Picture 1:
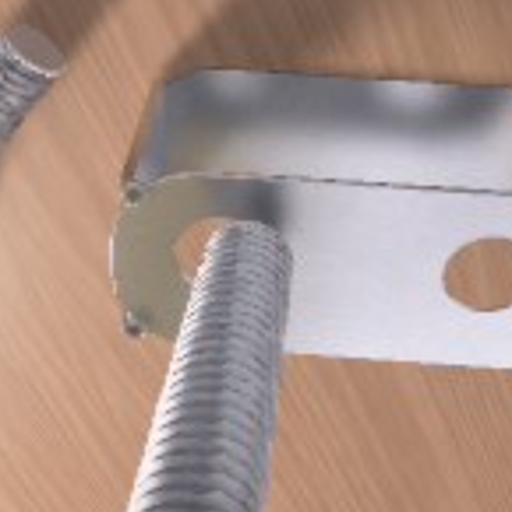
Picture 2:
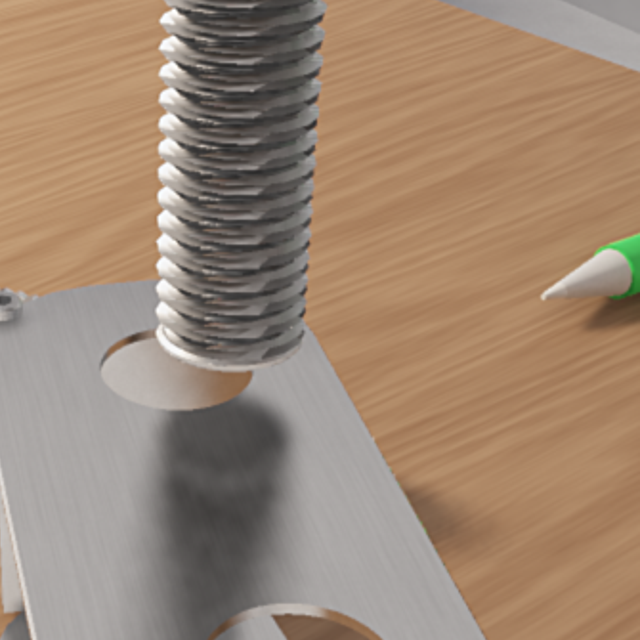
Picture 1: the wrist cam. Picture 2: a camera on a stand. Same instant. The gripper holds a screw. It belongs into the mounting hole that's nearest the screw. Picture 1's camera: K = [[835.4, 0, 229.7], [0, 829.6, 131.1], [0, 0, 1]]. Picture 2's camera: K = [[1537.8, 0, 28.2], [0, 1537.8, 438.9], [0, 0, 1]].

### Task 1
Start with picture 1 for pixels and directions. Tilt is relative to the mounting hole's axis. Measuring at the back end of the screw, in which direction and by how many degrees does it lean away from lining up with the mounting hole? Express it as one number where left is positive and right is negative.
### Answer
+5°

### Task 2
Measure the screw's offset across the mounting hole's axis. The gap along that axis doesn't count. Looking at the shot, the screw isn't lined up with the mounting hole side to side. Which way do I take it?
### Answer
Left

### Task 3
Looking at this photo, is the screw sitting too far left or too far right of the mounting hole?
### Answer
It's sitting too far right.

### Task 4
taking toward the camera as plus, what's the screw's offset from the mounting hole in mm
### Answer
+5.7 mm

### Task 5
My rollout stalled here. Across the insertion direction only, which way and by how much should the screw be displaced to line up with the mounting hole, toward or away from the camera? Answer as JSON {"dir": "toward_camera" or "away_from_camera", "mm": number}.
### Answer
{"dir": "away_from_camera", "mm": 5.7}
